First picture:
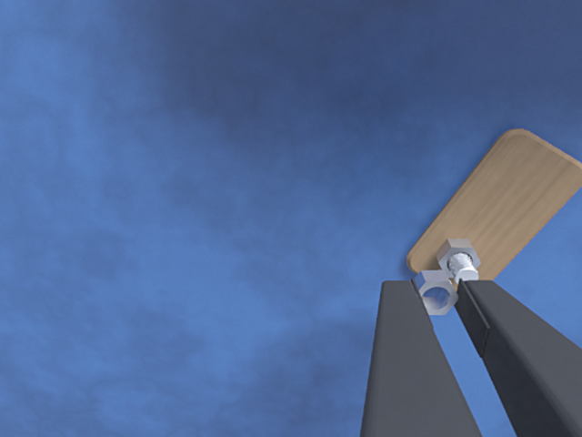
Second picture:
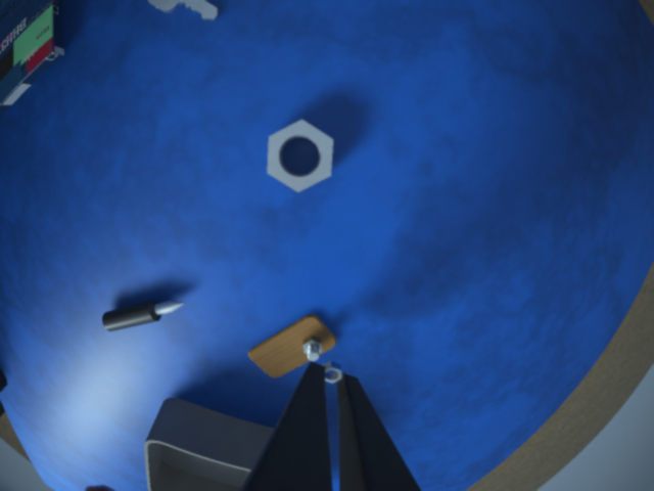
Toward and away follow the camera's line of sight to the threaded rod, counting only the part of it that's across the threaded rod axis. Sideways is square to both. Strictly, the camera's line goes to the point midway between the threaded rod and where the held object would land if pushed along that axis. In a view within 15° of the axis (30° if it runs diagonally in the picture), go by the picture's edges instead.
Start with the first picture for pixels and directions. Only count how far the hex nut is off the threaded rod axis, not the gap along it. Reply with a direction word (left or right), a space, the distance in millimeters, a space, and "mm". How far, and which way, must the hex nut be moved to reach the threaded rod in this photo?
right 9.0 mm
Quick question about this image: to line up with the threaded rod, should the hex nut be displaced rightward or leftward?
It should be displaced rightward.
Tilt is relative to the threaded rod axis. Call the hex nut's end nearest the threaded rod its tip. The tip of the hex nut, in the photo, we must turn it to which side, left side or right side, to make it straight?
right
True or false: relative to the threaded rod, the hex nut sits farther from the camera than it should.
False
